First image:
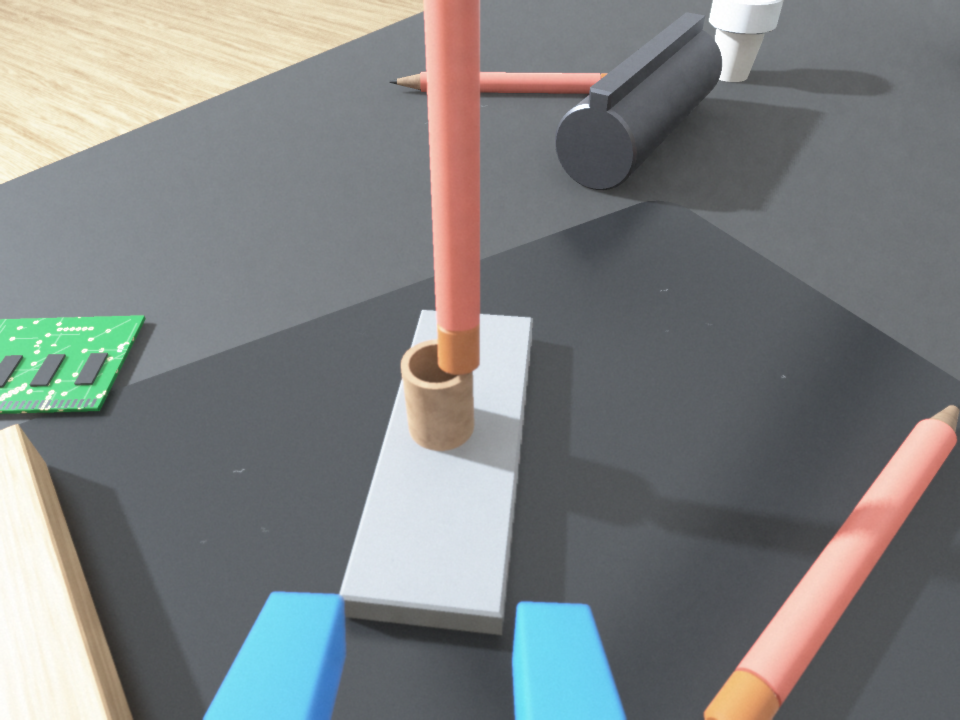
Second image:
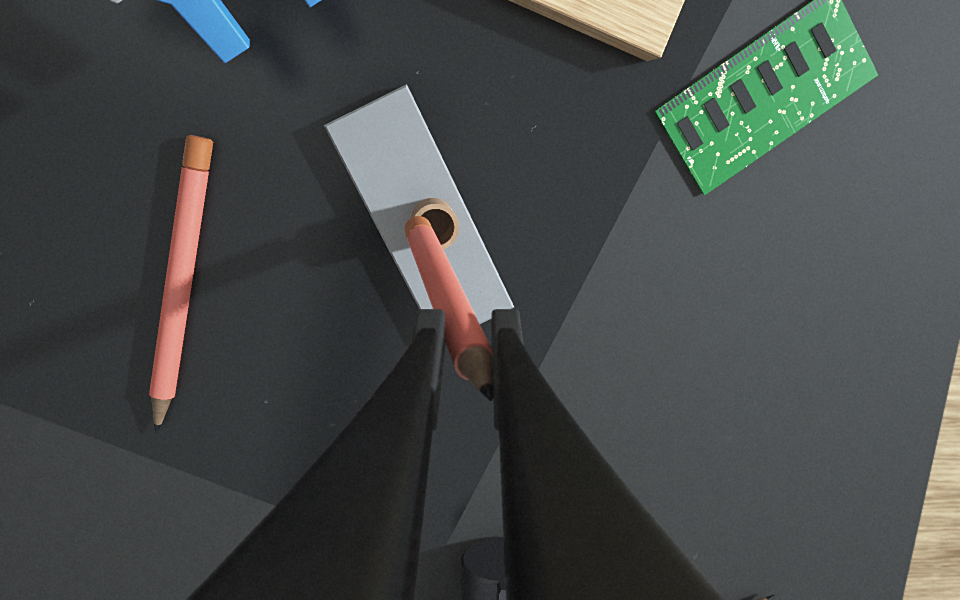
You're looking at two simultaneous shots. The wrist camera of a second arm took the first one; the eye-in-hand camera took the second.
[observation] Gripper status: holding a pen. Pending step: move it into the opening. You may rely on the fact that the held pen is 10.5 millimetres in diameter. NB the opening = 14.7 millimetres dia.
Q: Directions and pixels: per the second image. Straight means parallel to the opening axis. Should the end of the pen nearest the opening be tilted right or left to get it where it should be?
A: right
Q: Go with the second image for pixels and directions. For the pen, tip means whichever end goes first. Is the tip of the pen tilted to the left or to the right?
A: The tip is tilted to the left.
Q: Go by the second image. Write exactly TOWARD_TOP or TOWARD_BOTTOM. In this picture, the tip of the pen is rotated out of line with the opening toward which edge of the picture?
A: TOWARD_TOP
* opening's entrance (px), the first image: [436, 363]
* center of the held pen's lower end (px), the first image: [459, 365]
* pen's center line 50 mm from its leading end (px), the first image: [455, 168]
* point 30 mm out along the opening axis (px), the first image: [430, 268]
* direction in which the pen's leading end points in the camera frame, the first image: [0.00, 0.84, 0.54]
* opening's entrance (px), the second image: [435, 227]
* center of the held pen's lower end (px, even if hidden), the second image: [417, 228]
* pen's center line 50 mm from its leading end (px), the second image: [436, 273]
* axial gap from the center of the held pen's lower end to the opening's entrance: 2.8 mm
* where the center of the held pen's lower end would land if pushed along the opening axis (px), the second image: [417, 227]
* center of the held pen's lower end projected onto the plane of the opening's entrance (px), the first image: [459, 373]
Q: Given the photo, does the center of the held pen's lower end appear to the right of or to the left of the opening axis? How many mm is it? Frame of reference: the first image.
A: right, 5.7 mm
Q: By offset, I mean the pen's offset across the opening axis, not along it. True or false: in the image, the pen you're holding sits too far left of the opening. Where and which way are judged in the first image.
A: False
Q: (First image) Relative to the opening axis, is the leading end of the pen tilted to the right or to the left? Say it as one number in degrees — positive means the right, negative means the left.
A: -1
